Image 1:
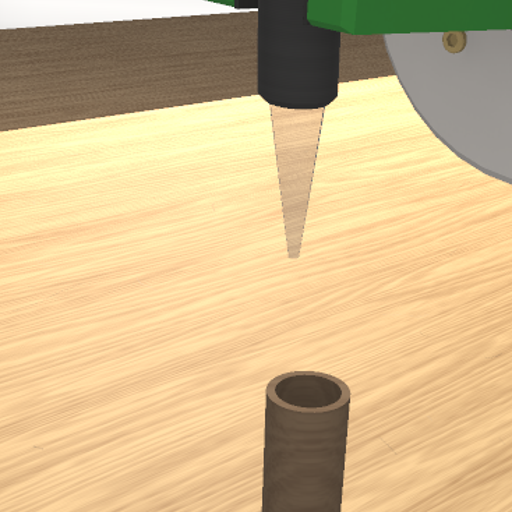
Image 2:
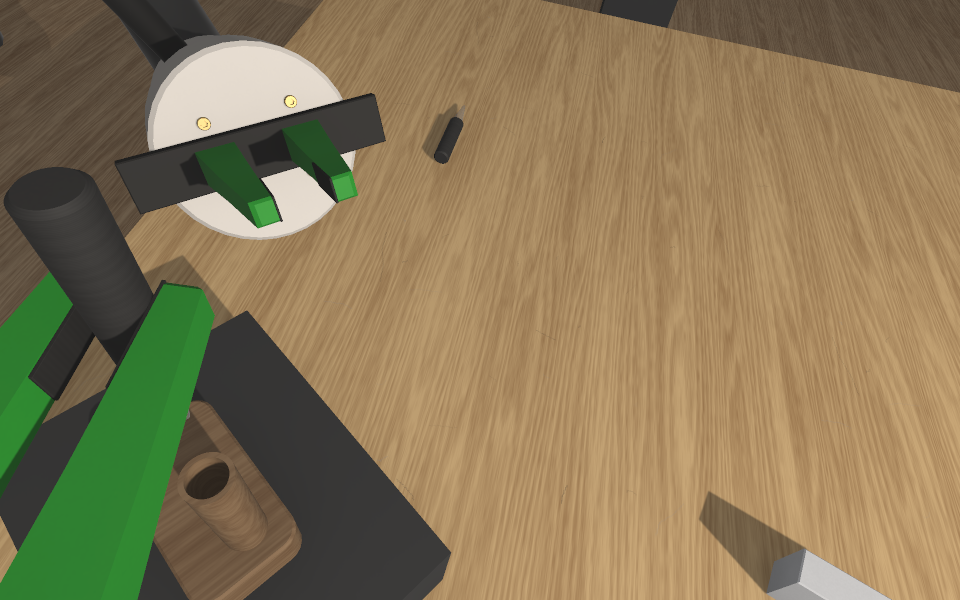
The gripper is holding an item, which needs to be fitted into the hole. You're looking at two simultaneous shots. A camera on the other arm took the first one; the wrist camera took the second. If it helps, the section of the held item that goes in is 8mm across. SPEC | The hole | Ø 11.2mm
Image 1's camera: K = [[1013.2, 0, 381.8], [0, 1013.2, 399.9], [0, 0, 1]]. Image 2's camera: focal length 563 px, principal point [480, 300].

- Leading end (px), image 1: [293, 256]
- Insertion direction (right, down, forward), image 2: [-0.12, 0.60, 0.79]
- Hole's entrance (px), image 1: [308, 390]
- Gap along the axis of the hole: 26 mm
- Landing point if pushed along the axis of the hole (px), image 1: [286, 402]
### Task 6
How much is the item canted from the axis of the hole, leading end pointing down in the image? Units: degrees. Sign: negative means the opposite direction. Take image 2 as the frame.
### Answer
+2
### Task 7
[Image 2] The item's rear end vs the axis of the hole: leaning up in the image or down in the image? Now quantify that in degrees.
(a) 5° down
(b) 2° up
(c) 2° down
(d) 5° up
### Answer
b
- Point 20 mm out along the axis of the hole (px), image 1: [315, 281]
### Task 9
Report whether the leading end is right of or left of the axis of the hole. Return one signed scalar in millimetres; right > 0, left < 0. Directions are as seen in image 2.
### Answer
0
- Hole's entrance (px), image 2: [206, 477]
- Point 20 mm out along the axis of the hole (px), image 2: [184, 448]
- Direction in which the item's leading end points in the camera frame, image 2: [-0.12, 0.62, 0.77]
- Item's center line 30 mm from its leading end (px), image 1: [298, 53]
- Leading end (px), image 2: [186, 416]
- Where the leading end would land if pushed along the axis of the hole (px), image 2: [214, 457]
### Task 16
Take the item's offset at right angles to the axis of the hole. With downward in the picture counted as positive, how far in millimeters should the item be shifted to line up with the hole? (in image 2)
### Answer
+6 mm
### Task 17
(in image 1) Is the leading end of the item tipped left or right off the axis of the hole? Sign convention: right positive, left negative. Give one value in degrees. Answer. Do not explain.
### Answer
+1
